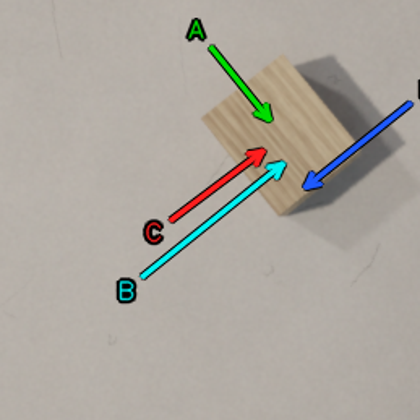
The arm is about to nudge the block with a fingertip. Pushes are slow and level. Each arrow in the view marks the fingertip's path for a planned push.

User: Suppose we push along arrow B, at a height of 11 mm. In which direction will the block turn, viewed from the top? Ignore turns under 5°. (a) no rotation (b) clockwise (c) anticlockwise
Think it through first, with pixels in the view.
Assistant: The push goes from (142, 276) to (282, 164).
In the view, it goes mostly right.
The center of mass is at (283, 137).
The push's line passes below the center of mass.
Pushing right, below the center of mass, turns it counterclockwise.
Answer: c
